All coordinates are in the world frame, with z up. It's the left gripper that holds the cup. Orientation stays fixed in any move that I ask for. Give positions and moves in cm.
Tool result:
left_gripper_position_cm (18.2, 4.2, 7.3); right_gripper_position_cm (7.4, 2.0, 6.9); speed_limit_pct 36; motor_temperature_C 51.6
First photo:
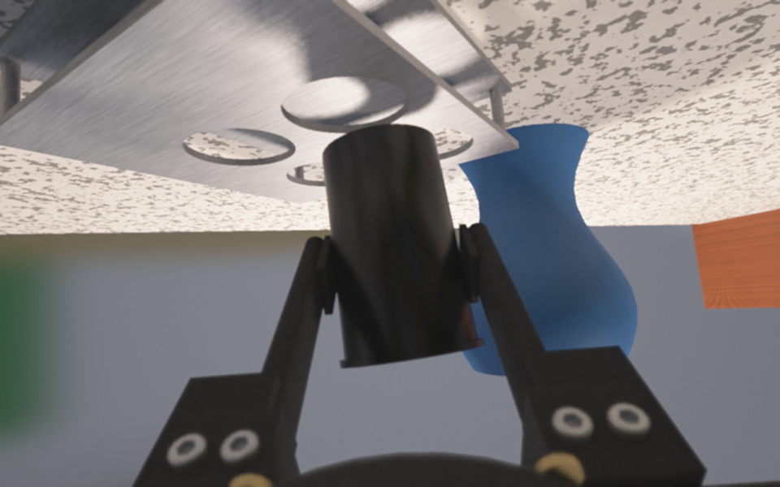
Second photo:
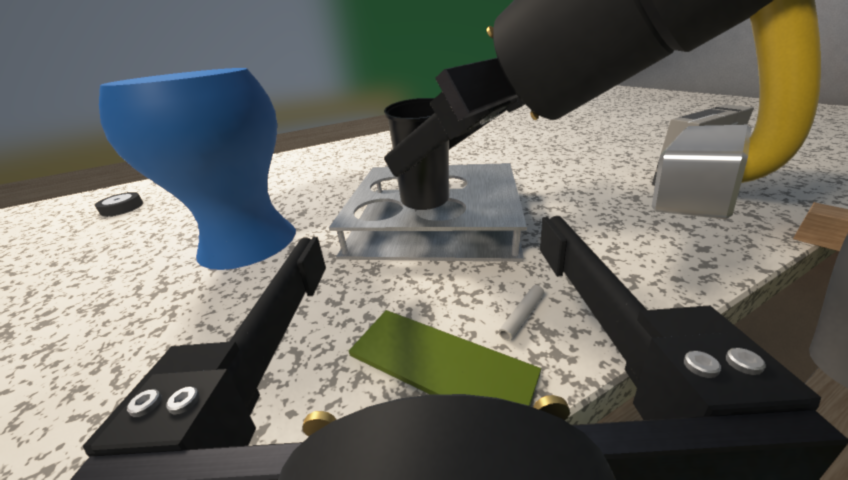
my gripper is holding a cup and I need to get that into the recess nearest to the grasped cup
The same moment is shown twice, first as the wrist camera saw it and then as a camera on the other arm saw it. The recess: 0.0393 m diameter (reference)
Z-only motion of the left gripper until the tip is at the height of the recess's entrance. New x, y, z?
(18.2, 4.2, 6.1)

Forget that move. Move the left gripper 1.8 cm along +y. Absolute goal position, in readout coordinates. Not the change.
(18.2, 6.0, 7.3)
